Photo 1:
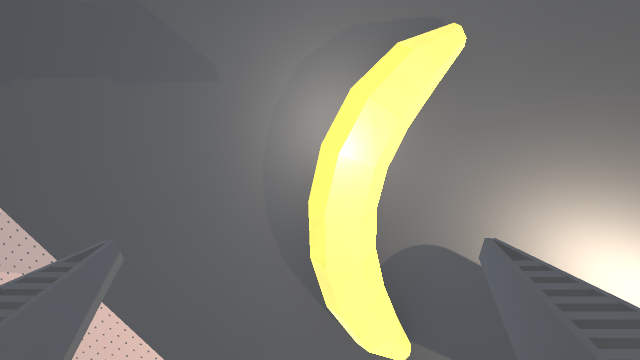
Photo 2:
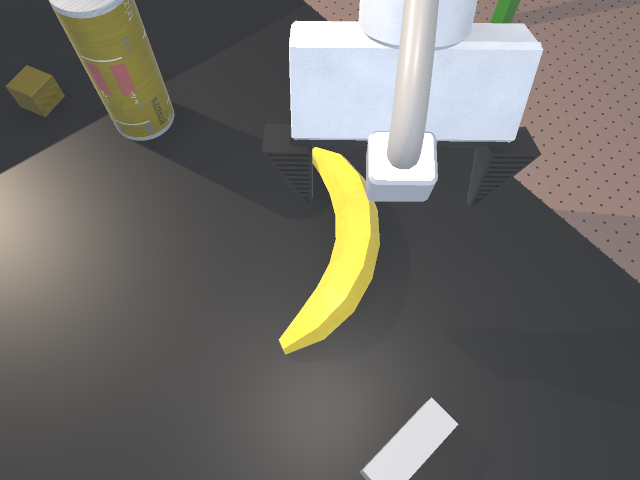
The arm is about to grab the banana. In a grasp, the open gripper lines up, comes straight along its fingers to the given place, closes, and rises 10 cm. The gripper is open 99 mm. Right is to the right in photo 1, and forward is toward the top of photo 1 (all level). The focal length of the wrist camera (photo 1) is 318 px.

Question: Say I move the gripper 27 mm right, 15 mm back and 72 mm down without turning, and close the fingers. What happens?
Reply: It's held firmly, and lifts cleanly.

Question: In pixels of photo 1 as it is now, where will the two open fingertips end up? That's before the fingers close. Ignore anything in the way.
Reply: (268, 219) and (466, 218)

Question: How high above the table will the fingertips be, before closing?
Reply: 14 mm

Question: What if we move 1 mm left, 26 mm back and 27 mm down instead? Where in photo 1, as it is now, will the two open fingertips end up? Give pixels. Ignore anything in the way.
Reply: (170, 285) and (436, 285)

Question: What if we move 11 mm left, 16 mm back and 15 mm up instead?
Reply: (43, 338) and (458, 341)

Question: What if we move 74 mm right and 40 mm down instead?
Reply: (370, 210) and (631, 208)

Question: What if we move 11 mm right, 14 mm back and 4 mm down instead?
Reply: (168, 289) and (508, 289)

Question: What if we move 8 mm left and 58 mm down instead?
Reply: (184, 196) and (402, 194)
